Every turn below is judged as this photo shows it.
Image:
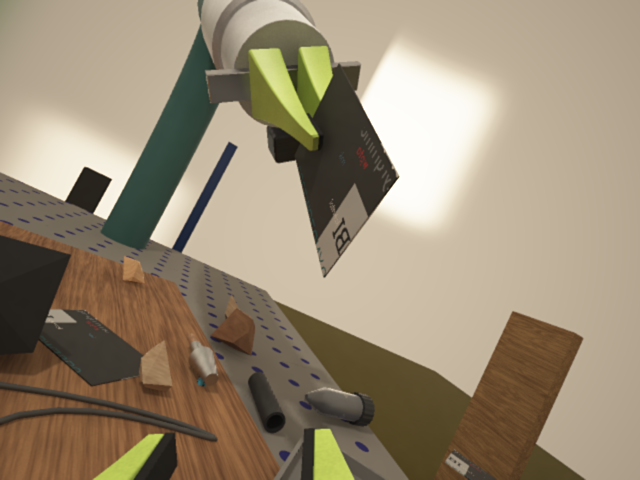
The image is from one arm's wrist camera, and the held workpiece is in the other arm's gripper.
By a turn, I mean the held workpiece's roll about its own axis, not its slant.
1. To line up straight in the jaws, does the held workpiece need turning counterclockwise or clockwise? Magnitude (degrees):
counterclockwise, 21°
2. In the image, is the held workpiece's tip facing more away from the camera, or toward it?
toward
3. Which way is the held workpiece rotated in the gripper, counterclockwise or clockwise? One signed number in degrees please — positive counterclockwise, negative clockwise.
-21
